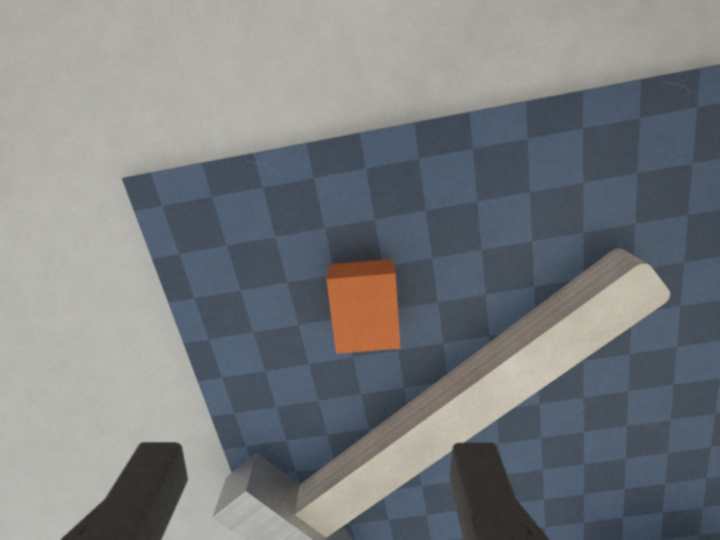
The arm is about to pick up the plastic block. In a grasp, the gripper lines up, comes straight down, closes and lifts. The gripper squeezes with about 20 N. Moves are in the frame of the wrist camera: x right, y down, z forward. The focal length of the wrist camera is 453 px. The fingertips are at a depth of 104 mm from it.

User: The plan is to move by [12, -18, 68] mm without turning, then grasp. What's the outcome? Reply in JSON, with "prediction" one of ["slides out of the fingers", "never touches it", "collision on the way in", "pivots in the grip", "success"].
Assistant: {"prediction": "never touches it"}
